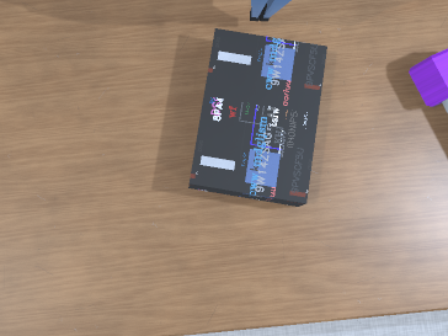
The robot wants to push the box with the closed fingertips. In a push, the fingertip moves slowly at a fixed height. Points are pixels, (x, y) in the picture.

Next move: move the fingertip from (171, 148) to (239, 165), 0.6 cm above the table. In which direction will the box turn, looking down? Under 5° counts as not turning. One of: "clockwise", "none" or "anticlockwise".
anticlockwise
